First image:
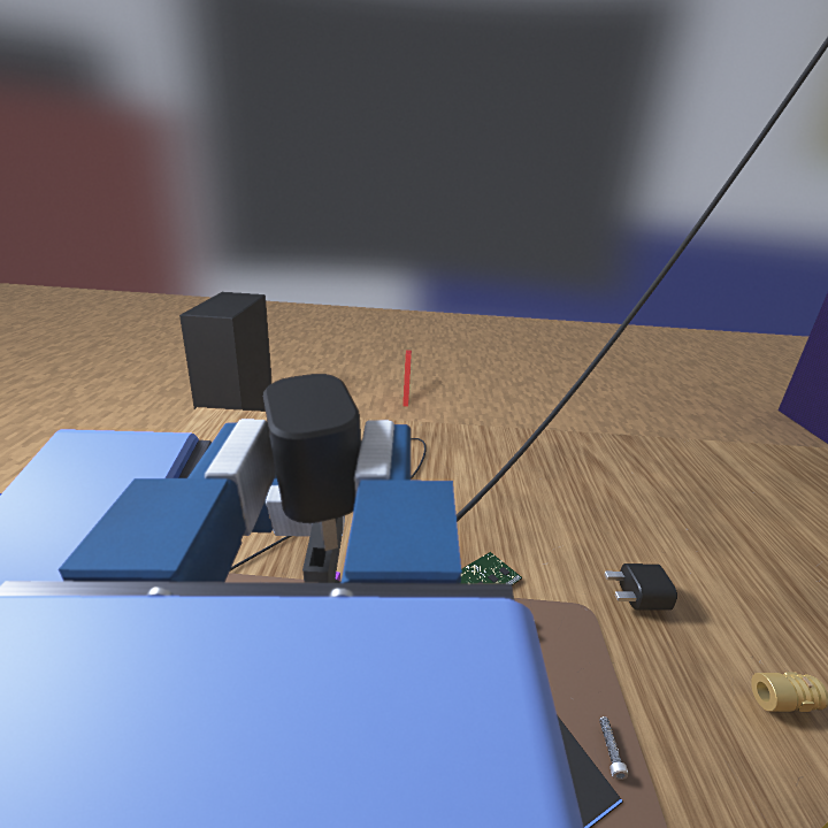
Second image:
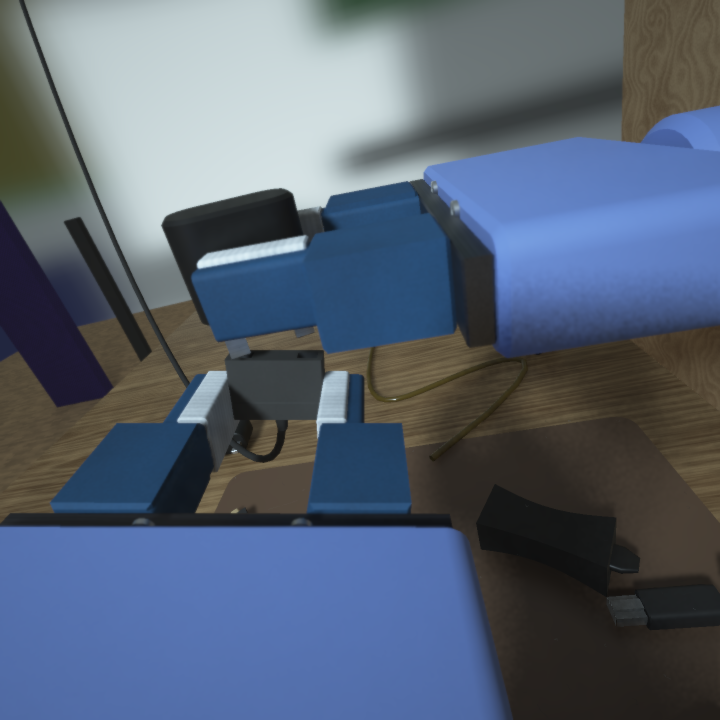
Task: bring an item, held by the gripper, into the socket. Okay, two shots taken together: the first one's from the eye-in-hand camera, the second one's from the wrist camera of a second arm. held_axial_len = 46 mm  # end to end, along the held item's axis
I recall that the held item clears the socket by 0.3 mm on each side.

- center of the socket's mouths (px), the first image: (323, 528)
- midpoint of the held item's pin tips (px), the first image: (323, 520)
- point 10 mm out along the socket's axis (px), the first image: (322, 509)
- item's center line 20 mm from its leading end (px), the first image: (317, 472)
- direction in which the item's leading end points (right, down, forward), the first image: [-0.01, 0.88, 0.48]
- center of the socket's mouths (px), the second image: (275, 355)
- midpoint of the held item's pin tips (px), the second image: (273, 344)
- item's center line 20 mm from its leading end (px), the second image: (255, 289)
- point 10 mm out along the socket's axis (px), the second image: (272, 327)
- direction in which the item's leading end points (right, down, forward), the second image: [0.18, 0.86, 0.48]
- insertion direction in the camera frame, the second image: [0.00, 0.91, 0.42]
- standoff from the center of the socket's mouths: 4.1 mm
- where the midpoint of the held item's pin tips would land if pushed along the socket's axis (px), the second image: (274, 355)
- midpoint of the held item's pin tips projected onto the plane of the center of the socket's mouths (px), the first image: (323, 527)

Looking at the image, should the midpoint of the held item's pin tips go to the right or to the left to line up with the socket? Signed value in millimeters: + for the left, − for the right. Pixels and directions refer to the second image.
-0.2

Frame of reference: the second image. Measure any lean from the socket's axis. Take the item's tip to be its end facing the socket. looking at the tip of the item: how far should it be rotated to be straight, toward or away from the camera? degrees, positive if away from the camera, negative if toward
-2°

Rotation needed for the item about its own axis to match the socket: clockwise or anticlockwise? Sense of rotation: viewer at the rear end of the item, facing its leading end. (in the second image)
clockwise

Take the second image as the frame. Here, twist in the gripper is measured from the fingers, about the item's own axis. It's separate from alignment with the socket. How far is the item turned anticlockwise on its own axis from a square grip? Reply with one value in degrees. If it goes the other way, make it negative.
21

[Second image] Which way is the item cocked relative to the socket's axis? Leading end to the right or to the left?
right

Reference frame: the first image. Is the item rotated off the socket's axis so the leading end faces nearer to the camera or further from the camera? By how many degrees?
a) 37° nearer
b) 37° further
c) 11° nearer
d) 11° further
c
